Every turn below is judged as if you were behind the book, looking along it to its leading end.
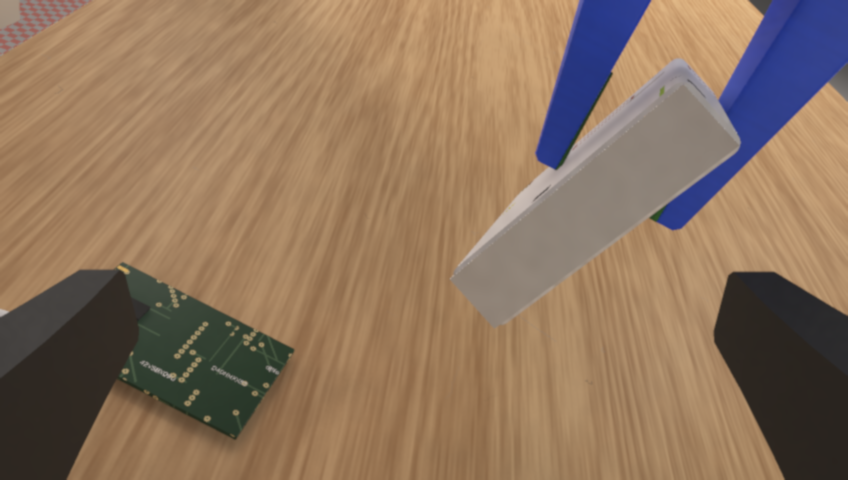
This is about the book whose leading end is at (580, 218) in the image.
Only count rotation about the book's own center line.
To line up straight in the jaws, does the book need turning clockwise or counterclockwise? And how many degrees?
clockwise, 19°
